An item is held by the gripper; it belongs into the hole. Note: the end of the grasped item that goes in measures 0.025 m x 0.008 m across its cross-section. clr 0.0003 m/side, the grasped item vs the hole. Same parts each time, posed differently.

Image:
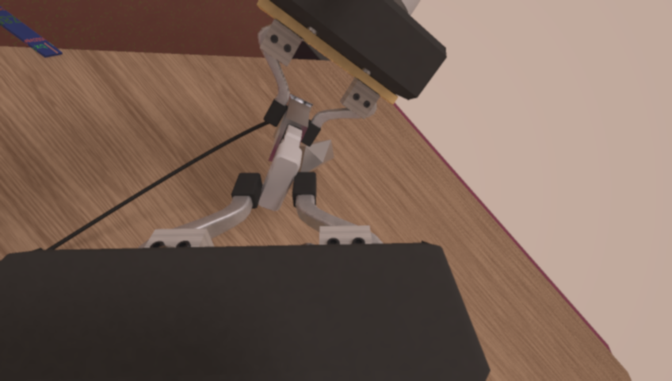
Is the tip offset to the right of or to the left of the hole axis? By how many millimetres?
0 mm
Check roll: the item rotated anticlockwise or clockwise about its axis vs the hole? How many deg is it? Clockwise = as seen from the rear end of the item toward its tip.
0 deg
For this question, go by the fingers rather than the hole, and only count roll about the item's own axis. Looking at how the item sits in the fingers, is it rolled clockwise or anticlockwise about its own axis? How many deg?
Clockwise, 27 deg
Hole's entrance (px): [287, 144]

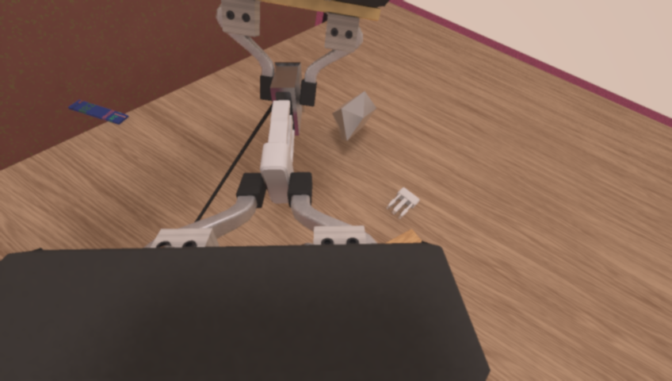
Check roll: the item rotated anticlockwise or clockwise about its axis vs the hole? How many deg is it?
0 deg
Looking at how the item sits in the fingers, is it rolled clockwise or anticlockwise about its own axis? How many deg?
0 deg
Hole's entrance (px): [285, 113]

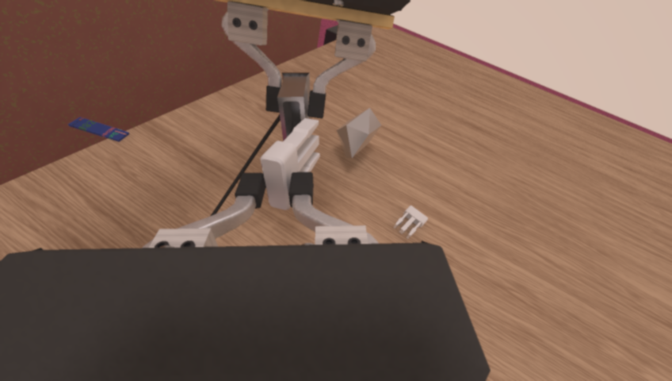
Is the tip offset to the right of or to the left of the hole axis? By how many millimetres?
Right, 11 mm
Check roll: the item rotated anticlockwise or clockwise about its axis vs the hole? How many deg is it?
0 deg
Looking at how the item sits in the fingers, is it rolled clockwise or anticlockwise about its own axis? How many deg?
0 deg
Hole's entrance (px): [293, 124]

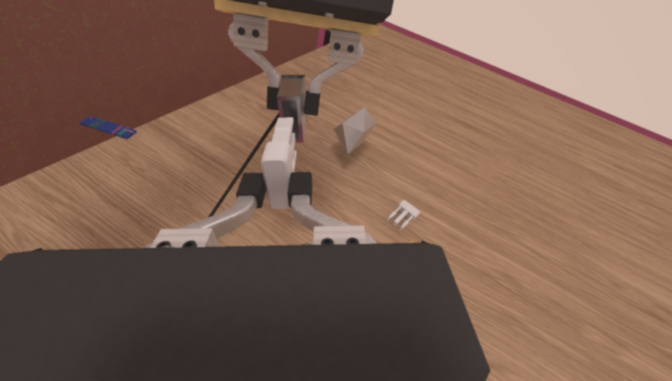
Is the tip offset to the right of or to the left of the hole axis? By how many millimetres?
0 mm
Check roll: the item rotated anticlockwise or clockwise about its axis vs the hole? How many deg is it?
0 deg
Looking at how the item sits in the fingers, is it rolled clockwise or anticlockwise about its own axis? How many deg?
0 deg
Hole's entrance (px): [290, 120]
